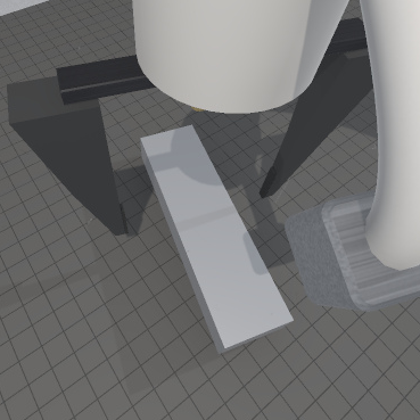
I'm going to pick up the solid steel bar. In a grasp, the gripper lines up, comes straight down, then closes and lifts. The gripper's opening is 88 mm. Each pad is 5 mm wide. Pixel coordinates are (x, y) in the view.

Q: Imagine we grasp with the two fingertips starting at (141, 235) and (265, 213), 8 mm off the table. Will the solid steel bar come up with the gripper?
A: Yes.
